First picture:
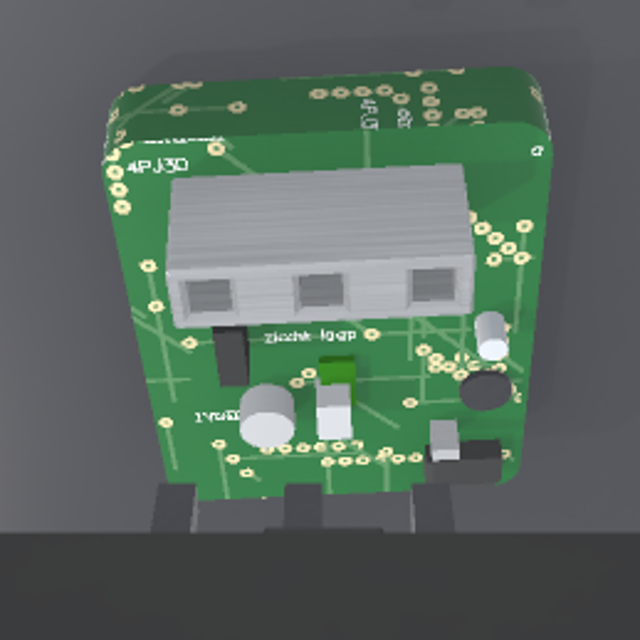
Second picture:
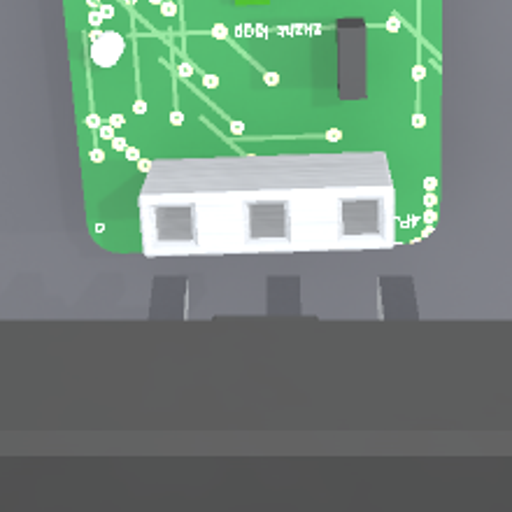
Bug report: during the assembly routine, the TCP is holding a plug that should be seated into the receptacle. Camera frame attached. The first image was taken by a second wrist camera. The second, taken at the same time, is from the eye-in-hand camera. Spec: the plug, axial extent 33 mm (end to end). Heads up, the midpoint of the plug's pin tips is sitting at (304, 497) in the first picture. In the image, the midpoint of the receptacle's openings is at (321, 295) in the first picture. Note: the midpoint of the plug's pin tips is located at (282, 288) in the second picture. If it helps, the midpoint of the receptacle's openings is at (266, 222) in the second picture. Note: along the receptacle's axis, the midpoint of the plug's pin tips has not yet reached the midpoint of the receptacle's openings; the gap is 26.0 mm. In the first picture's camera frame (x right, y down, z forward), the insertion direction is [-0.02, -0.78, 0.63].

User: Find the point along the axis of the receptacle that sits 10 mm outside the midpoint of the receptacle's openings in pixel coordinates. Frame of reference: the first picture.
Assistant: (323, 362)
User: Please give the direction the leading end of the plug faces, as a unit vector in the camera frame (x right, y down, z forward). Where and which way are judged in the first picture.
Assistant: [0.00, -0.60, 0.80]
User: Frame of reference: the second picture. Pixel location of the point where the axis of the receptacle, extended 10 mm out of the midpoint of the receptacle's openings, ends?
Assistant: (265, 251)
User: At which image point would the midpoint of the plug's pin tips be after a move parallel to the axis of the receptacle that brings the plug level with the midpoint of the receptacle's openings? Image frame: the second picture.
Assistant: (284, 209)
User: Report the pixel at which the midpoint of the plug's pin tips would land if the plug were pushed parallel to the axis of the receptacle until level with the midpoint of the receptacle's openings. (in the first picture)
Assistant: (300, 308)
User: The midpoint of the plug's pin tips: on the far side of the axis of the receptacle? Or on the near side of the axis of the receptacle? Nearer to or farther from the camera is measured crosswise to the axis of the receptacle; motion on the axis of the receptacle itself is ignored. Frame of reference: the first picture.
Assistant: far side
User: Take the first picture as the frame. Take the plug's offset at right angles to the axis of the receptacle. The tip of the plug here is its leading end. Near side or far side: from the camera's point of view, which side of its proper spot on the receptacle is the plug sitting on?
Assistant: Far side
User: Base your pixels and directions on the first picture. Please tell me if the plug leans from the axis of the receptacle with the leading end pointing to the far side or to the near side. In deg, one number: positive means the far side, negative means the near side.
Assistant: 14
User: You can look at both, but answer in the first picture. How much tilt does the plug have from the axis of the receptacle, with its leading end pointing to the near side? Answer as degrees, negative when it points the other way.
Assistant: -14
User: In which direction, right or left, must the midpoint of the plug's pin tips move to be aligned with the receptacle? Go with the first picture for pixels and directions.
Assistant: right
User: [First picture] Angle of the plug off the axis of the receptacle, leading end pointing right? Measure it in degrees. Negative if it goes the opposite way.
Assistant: 1
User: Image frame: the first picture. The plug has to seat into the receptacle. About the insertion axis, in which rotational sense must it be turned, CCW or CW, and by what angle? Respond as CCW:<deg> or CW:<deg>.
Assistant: CCW:3
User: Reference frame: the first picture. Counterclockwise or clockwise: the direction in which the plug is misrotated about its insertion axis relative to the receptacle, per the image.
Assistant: clockwise
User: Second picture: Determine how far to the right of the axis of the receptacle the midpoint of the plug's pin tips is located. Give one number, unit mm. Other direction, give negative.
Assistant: 2.2
